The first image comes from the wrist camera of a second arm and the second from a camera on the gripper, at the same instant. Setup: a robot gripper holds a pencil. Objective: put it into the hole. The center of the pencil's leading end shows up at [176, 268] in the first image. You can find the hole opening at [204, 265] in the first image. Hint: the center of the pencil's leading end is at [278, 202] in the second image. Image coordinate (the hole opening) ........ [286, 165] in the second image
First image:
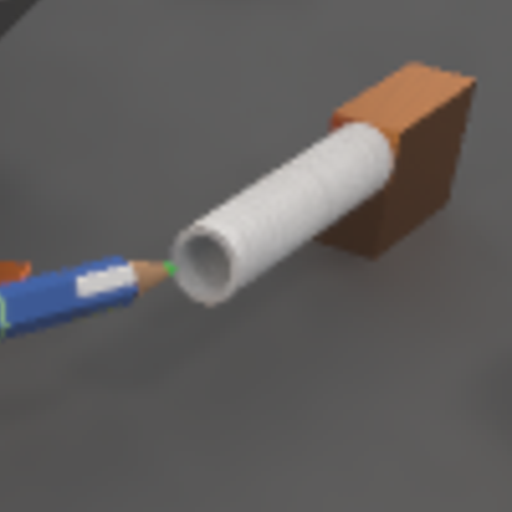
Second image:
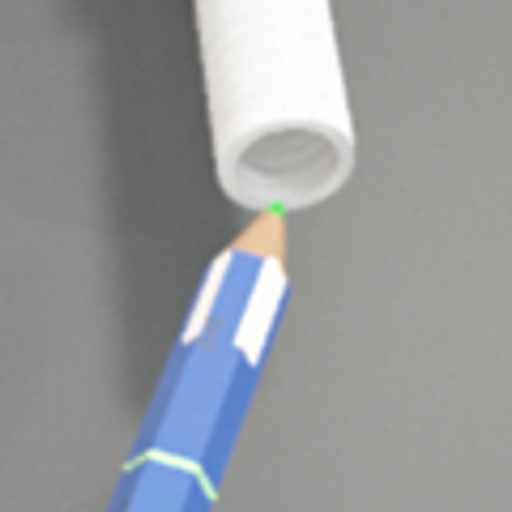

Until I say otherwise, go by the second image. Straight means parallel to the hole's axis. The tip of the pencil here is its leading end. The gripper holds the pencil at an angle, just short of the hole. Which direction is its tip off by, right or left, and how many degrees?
Right, 20.9 degrees
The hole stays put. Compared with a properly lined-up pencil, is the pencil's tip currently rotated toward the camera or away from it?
The tip is rotated 7.4° away from the camera.
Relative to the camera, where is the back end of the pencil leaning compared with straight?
Toward the camera
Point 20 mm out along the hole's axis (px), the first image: [139, 310]
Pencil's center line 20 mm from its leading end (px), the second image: [219, 352]
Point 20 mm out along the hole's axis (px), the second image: [311, 323]
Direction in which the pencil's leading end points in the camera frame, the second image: [0.38, -0.76, 0.53]
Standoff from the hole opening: 6.2 mm
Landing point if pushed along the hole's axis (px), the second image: [271, 155]
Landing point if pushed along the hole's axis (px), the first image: [196, 254]
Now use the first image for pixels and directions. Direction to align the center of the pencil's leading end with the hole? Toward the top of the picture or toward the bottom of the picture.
Down
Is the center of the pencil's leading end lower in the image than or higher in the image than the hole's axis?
Higher
